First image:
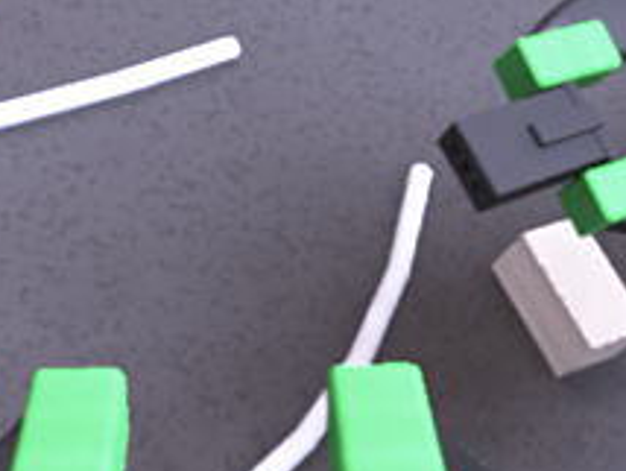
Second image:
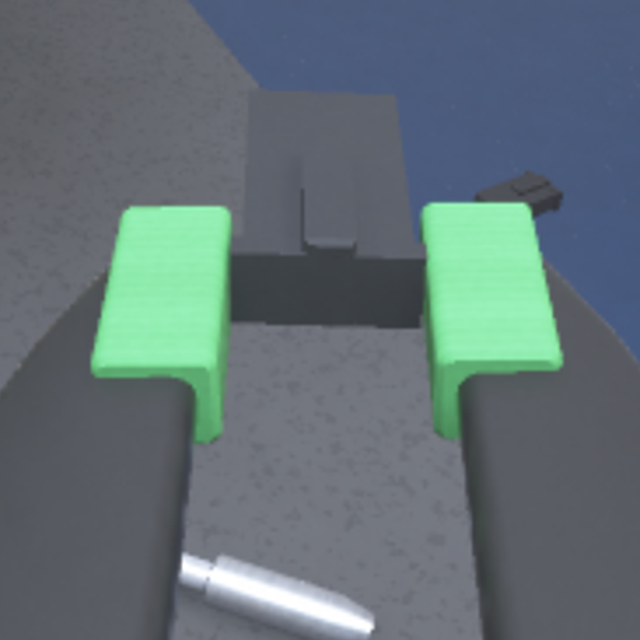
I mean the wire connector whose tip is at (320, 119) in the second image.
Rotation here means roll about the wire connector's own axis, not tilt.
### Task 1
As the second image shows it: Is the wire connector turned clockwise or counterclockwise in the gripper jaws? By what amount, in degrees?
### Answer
4° clockwise
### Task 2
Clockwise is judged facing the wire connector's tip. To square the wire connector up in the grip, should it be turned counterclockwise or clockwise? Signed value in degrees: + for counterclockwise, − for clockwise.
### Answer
-4
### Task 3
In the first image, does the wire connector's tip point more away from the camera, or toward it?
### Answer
toward
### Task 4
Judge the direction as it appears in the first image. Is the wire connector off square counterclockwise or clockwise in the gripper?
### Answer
counterclockwise
